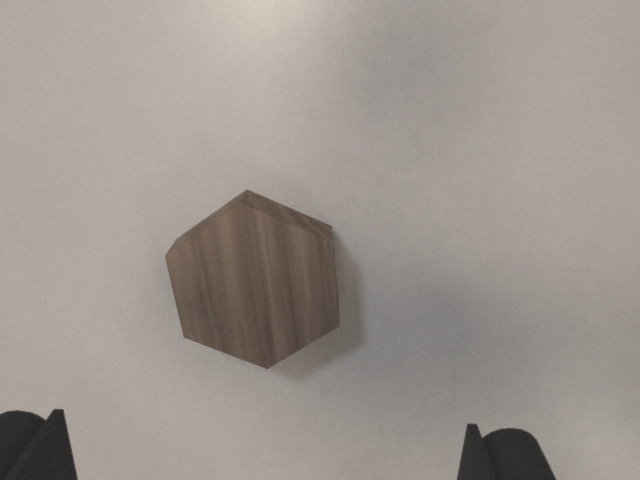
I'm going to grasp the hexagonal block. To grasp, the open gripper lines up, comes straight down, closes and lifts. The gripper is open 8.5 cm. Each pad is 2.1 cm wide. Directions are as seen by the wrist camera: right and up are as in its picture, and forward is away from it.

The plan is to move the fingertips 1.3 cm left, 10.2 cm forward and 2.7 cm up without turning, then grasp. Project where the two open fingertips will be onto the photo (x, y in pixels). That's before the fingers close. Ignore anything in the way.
(157, 283) and (361, 291)

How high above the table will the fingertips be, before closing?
1.1 cm

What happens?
It's held firmly, and lifts cleanly.
